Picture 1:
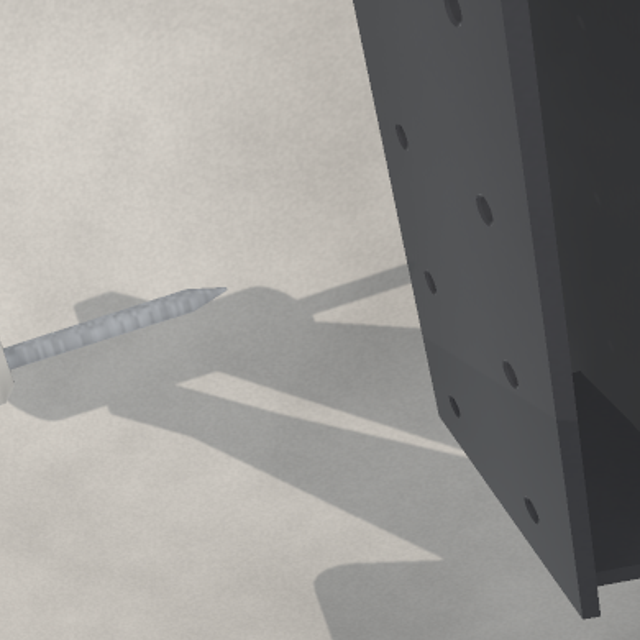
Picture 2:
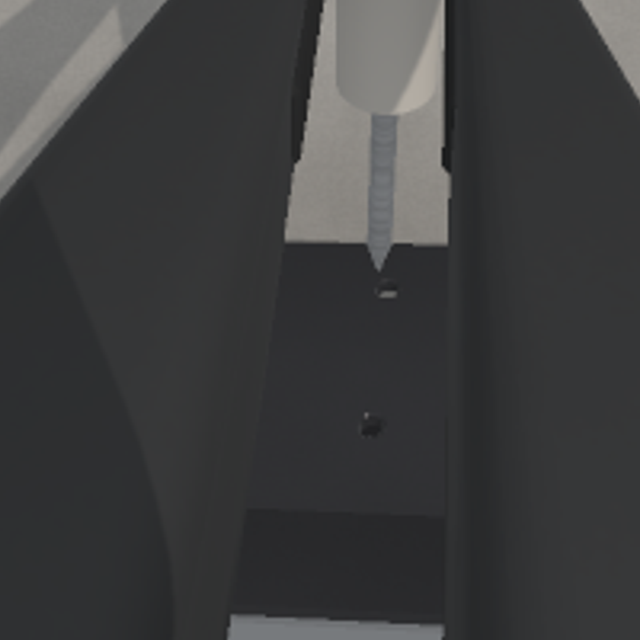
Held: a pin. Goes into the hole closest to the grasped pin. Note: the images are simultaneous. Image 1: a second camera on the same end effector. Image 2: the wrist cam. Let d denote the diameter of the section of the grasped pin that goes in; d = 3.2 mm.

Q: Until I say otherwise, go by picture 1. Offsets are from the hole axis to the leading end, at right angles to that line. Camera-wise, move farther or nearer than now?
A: Farther
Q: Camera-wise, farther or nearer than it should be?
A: Nearer
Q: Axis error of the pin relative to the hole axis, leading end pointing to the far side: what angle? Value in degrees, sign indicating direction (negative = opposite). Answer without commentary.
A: 9
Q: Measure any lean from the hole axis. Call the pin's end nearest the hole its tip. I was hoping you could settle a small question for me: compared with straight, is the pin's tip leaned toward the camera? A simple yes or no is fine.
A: No
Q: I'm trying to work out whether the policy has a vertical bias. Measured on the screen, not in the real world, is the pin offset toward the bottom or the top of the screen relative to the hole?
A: Top
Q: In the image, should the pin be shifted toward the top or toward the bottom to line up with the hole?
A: Toward the bottom
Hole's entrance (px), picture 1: (484, 210)
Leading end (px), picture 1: (226, 288)
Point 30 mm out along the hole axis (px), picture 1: (230, 293)
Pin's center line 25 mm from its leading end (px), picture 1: (40, 348)
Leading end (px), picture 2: (378, 268)
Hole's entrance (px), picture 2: (371, 424)
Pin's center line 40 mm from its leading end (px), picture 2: (387, 25)
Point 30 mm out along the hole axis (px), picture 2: (359, 254)
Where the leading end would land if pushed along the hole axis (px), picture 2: (389, 443)
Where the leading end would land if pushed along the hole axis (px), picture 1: (492, 200)
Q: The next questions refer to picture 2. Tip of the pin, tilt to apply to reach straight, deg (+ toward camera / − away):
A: 8°
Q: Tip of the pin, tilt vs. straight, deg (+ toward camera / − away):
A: -8°
